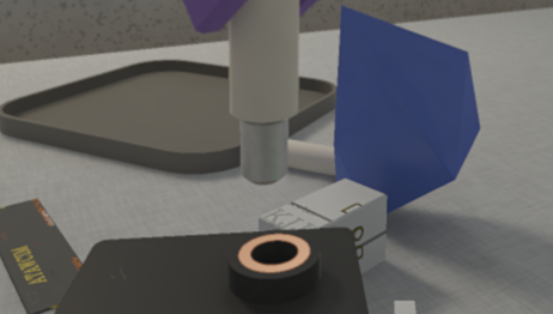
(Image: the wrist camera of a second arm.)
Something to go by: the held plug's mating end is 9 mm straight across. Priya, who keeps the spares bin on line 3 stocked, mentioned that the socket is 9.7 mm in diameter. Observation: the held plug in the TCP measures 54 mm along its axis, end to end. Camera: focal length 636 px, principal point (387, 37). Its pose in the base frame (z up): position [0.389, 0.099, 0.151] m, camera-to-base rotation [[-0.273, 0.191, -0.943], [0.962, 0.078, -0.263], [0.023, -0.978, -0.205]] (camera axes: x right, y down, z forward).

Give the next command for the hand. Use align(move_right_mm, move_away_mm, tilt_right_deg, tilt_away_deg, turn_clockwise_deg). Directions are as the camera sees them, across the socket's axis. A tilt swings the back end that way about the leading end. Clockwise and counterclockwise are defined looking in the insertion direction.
align(1.7, 1.1, -1, 3, 0)
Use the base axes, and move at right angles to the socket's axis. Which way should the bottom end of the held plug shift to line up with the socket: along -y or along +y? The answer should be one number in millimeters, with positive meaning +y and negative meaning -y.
+1
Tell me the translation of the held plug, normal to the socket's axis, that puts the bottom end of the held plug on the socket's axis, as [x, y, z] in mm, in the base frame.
[-1.8, 1.0, 0.0]
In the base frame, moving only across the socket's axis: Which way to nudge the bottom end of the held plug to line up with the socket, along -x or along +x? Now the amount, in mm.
-x, 2 mm
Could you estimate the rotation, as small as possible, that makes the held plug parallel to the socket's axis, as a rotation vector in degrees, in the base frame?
[2, -2, 0]
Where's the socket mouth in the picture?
(274, 252)
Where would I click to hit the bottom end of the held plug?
(264, 177)
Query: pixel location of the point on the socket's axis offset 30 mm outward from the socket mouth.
(272, 110)
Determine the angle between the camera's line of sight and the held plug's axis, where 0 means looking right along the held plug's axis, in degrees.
63 degrees
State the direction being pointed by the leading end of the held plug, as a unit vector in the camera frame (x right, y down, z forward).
[-0.05, 0.97, 0.25]
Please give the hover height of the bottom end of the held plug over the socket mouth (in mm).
17 mm
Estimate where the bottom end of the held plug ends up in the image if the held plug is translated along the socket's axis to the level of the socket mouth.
(265, 256)
